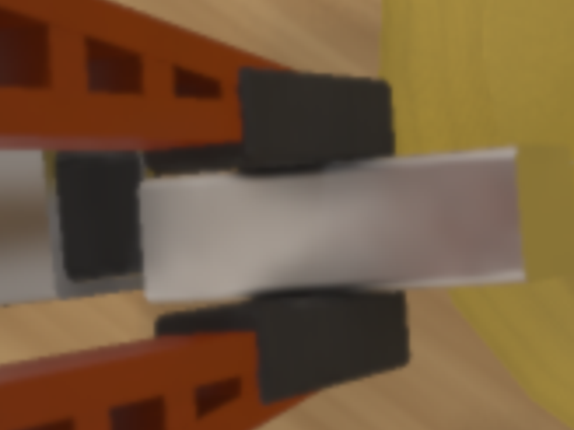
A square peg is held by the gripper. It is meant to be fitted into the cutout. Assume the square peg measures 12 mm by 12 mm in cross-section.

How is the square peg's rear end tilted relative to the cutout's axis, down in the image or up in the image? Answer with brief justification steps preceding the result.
Leading end at (185, 239)
30 mm back along its center line: (459, 218)
If it were straight, that would be at (467, 206)
The difference has a component of 10.6 px down in the image
At about 10.81 px/mm, that's 10.6 / 10.81 = 1.0 mm
Its rear end leans asin(1.0 / 30) = 2° that way, so its leading end points up in the image
Answer: down

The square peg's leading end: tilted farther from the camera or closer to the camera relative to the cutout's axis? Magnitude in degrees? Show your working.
Leading end at (185, 239)
30 mm back along its center line: (459, 218)
If it were straight, that would be at (467, 206)
The difference has a component of 8.8 px closer to the camera
At about 4.68 px/mm, that's 8.8 / 4.68 = 1.9 mm
Its rear end leans asin(1.9 / 30) = 4° that way, so its leading end points farther from the camera
Answer: 4° farther

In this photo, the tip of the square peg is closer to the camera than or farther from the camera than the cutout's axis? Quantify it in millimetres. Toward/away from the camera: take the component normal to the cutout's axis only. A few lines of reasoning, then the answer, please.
Leading end at (185, 239), cutout at (105, 213)
Gap along the axis ≈ 4.8 mm
Pushed straight in, it lands at (142, 244)
Its miss has a component of 33.1 px farther from the camera
Scale that way ≈ 6.85 px/mm
Offset = 33.1 / 6.85 = 4.8 mm
Answer: 4.8 mm farther

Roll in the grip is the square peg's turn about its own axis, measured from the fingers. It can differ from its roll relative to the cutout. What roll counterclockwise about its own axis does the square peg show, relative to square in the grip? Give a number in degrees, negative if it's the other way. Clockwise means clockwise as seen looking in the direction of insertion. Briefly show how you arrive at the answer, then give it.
Across its leading end, its midline runs from (181, 177) to (189, 300)
Square in the fingers, that would run from (181, 177) to (189, 300)
So it's rolled about 0°
Answer: 0

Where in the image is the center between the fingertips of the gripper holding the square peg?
(353, 225)
